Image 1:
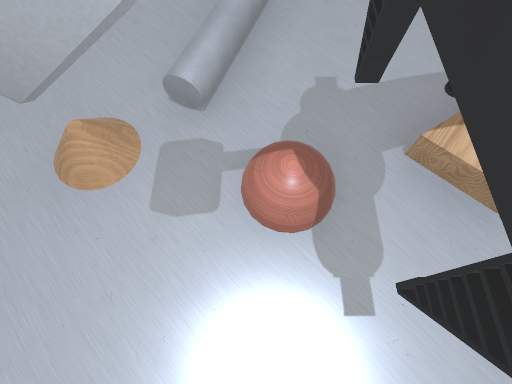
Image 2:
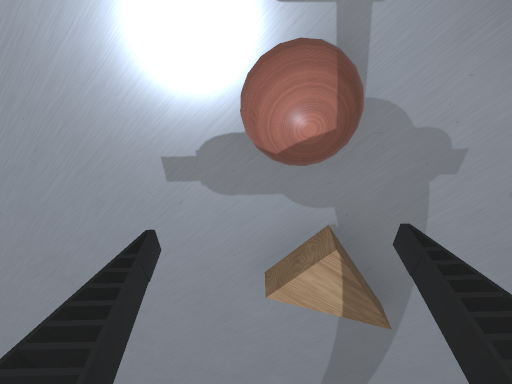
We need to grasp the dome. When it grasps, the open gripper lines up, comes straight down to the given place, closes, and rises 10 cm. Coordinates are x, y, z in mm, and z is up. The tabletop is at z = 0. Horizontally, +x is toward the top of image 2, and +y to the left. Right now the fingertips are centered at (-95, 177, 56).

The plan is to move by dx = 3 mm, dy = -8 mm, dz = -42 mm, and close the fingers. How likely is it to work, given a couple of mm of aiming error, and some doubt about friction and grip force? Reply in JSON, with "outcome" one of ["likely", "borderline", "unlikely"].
{"outcome": "unlikely"}
